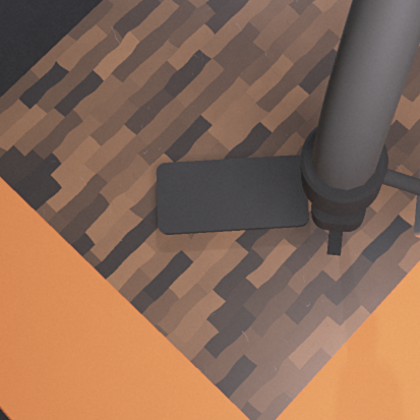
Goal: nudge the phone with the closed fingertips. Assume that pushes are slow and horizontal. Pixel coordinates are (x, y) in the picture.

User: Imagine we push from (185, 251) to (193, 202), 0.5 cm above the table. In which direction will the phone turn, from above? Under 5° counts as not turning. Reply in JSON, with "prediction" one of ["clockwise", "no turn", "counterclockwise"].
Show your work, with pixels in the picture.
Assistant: In the picture, it goes mostly up.
The center of mass is at (232, 194).
The push's line passes left of the center of mass.
Pushing up, left of the center of mass, turns it clockwise.
Answer: {"prediction": "clockwise"}
